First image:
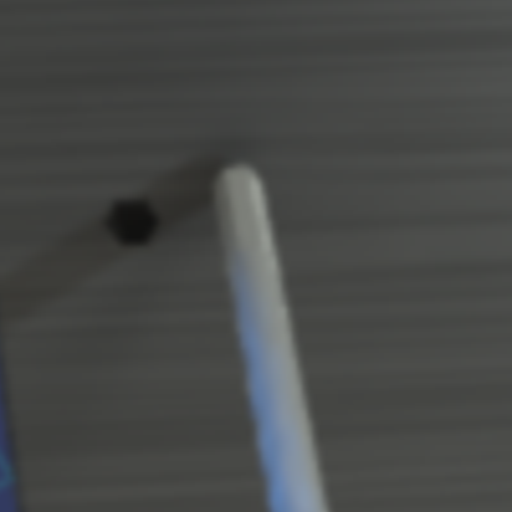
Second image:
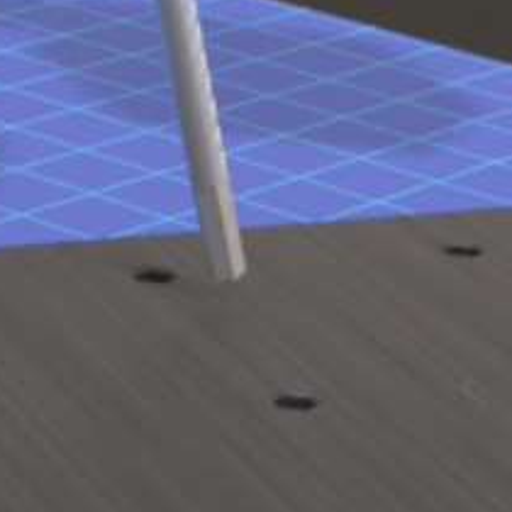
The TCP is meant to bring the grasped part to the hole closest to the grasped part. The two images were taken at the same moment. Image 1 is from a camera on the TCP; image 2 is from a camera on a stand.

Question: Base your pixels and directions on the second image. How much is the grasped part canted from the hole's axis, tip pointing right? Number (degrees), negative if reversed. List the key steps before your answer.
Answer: Tip at (227, 274)
20 mm back along its center line: (189, 78)
If it were straight, that would be at (240, 63)
The difference has a component of 50.2 px left
At about 11.25 px/mm, that's 50.2 / 11.25 = 4.5 mm
Its tail end leans asin(4.5 / 20) = 13° that way, so its tip points right
Final answer: 13
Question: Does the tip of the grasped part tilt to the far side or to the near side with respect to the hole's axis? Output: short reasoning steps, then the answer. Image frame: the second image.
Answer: If it were straight, the grasped part would be seen about 71° from end-on
It's seen about 62° from end-on
Its tail end leans 71 - 62 = 9° to the near side, so its tip points to the far side
Final answer: far side
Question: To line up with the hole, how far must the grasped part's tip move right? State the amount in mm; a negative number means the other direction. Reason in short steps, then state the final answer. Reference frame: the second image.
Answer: Tip at (227, 274), hole at (154, 275)
Gap along the axis ≈ 2.6 mm
Pushed straight in, it lands at (226, 300)
Its miss has a component of 73.0 px right
Scale that way ≈ 10.81 px/mm
Offset = 73.0 / 10.81 = 6.8 mm
Final answer: -6.8
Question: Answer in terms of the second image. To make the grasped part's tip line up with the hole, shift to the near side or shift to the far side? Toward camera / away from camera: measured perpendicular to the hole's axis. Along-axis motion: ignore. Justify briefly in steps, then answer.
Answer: The second image: tip at (227, 274), hole at (154, 275)
The first image: tip at (236, 183), hole at (131, 225)
Let g be the gap along the axis, d the offset away from the second image's camera, and s the offset to the right in the second image
s ≈ 6.7 mm
In the second image it looks 0.4 mm out along the axis: 0.94 g + 0.33 d = 0.4
In the first image it looks 7.8 mm across the axis (right is positive): -0.95 d + 0.33 s = 7.8
Solving: g = 2.5 mm, d = -5.9 mm
Final answer: far side
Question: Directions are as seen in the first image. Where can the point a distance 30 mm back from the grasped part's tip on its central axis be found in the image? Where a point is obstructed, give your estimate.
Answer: (288, 460)
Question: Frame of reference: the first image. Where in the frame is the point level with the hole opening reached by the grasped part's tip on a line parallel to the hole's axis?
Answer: (234, 171)
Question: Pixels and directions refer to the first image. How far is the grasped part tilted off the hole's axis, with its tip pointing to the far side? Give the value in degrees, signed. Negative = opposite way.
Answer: -16
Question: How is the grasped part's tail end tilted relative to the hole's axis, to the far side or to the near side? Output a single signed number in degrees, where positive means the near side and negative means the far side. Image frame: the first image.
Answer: -16
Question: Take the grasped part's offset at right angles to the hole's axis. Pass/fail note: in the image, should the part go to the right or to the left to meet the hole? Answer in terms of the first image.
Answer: To the left
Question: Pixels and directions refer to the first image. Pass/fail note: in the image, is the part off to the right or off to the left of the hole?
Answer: Off to the right
